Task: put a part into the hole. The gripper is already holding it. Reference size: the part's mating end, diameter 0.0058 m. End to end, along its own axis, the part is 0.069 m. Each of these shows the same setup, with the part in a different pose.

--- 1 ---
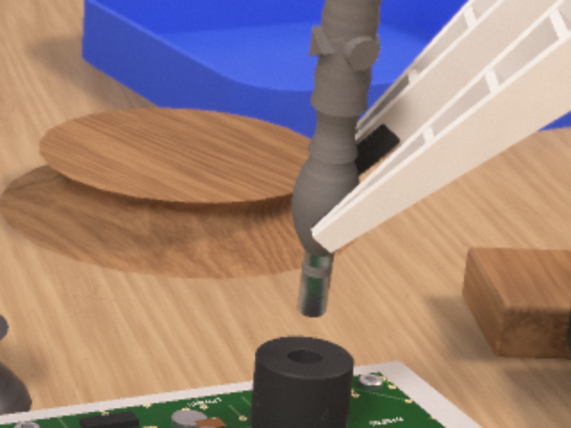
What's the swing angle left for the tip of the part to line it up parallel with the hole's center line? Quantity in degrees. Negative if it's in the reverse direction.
-2
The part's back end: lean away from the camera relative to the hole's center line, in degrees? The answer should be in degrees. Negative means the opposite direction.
-10
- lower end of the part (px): [311, 309]
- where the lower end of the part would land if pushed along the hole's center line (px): [307, 349]

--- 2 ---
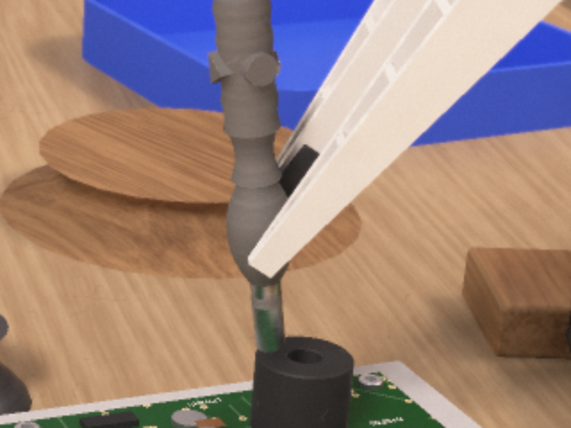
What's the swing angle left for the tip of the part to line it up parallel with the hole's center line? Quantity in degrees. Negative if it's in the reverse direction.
9
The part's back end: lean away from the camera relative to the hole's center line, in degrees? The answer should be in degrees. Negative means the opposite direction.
-5
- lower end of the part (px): [270, 344]
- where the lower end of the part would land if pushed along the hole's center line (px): [268, 364]

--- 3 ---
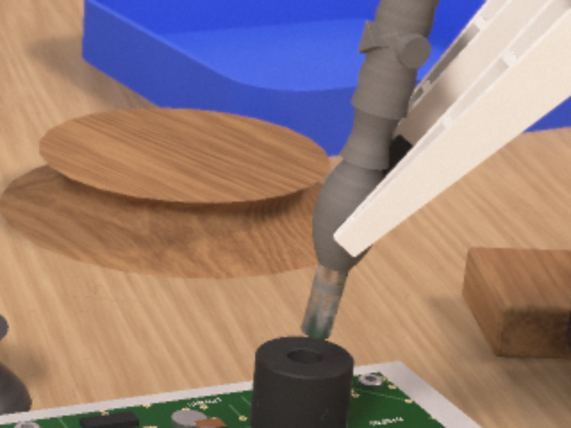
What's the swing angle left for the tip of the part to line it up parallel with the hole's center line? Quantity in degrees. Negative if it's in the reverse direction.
-10
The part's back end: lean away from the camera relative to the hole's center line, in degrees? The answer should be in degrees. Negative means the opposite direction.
1
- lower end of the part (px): [314, 332]
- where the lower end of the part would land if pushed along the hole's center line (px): [310, 375]

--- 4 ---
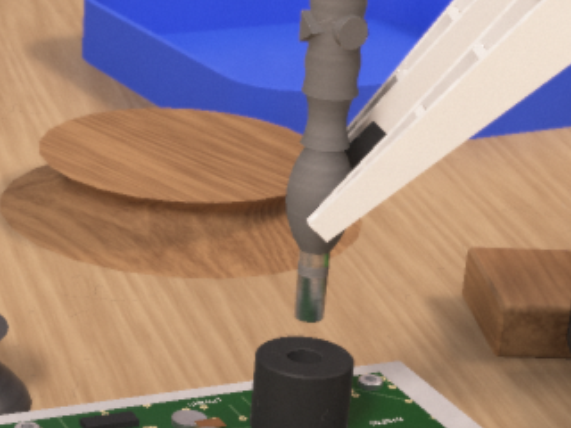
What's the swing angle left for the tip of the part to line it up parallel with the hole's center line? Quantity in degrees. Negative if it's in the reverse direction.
0
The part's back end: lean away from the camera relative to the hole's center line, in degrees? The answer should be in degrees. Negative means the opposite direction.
0
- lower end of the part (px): [308, 316]
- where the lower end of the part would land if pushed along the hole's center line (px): [304, 355]

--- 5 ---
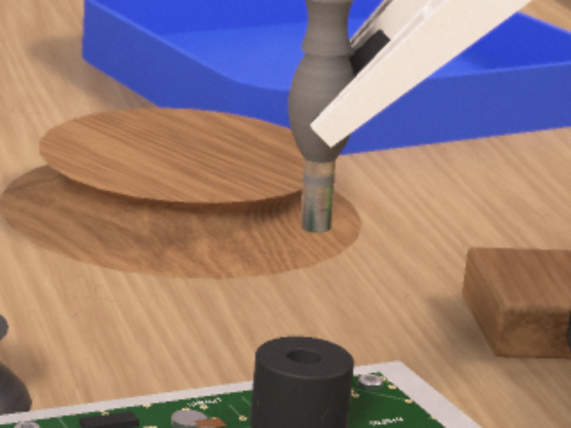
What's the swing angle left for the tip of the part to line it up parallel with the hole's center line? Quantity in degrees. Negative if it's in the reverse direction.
2
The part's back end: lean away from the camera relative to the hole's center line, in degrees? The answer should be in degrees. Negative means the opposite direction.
-2
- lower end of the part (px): [315, 227]
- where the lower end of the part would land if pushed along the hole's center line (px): [303, 355]

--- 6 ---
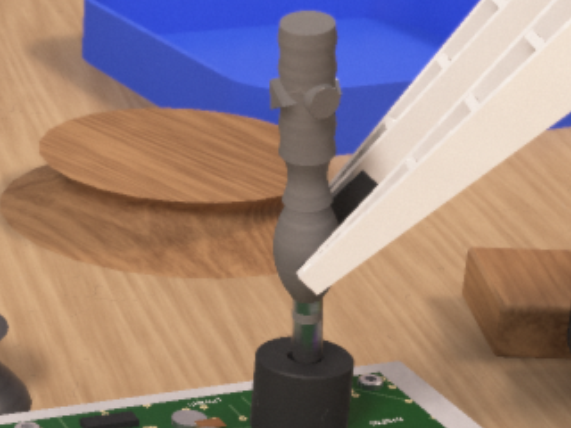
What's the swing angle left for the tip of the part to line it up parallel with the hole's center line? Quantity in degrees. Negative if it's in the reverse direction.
4
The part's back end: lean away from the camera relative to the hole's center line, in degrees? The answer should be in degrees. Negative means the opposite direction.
-12
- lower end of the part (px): [307, 355]
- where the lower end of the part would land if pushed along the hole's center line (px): [306, 362]

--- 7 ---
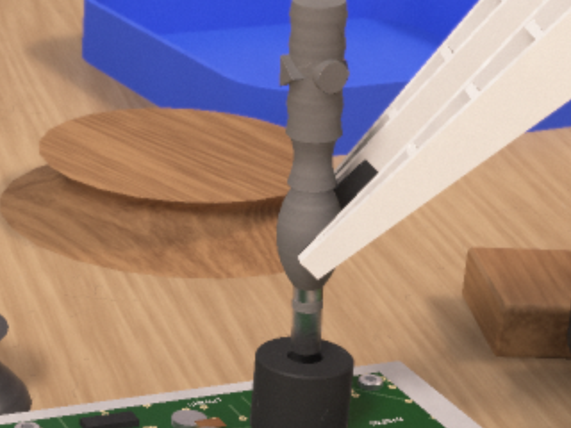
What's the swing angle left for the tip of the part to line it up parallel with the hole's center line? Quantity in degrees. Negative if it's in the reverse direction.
3
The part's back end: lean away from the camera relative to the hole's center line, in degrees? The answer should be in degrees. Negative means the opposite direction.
-4
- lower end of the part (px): [305, 348]
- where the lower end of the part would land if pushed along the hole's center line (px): [305, 356]

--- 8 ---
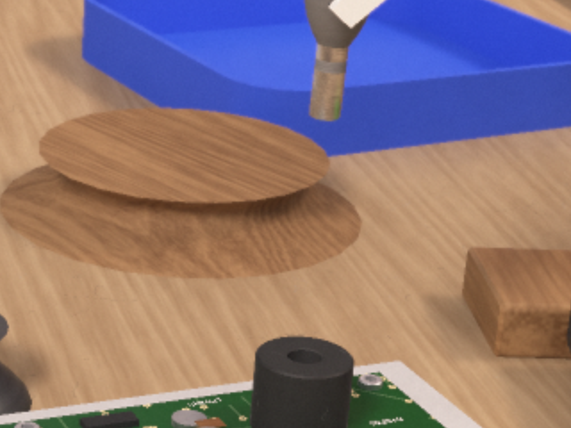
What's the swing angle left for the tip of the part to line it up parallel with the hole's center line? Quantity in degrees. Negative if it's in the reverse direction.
-1
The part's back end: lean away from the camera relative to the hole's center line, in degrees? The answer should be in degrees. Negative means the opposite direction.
-1
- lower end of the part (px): [324, 115]
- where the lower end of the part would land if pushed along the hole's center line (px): [302, 349]
